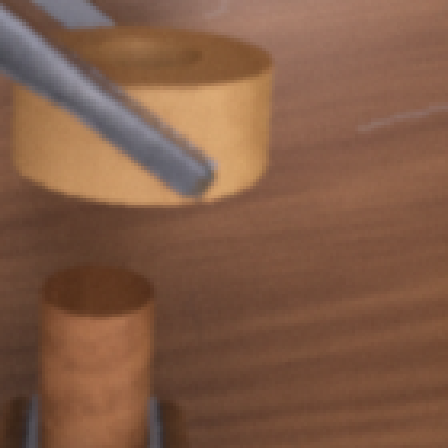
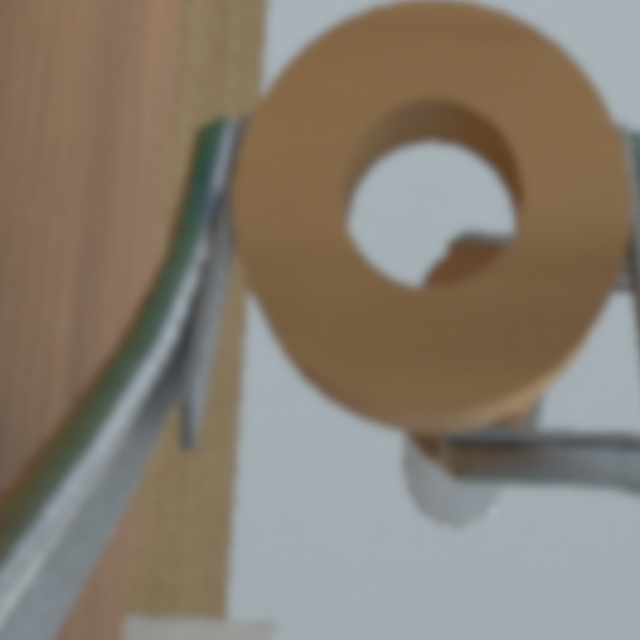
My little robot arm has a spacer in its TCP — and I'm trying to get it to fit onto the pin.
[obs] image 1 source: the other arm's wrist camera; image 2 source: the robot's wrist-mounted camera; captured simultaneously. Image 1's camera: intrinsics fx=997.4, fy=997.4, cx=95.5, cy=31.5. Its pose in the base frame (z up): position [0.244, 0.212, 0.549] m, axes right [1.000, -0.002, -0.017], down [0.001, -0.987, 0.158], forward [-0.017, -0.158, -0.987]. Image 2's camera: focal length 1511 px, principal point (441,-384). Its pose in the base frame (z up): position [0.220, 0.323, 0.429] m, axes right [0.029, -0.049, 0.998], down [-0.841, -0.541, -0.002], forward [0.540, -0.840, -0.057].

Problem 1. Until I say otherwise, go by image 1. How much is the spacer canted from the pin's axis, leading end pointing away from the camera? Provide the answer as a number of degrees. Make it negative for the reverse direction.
0

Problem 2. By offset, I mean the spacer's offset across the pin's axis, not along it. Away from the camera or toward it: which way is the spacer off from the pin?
away
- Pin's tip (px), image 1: (97,289)
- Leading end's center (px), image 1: (138,156)
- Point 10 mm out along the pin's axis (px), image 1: (99,218)
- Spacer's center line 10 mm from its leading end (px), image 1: (140,84)
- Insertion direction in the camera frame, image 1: [-0.03, 0.98, 0.22]
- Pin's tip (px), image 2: (486,320)
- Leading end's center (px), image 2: (431,228)
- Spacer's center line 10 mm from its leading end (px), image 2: (432,202)
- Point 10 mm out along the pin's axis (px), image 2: (490,301)
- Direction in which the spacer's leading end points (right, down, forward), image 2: [-0.01, 0.56, 0.83]
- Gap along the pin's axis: 17 mm
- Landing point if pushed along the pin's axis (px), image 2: (430,265)
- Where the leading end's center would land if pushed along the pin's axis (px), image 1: (134,271)
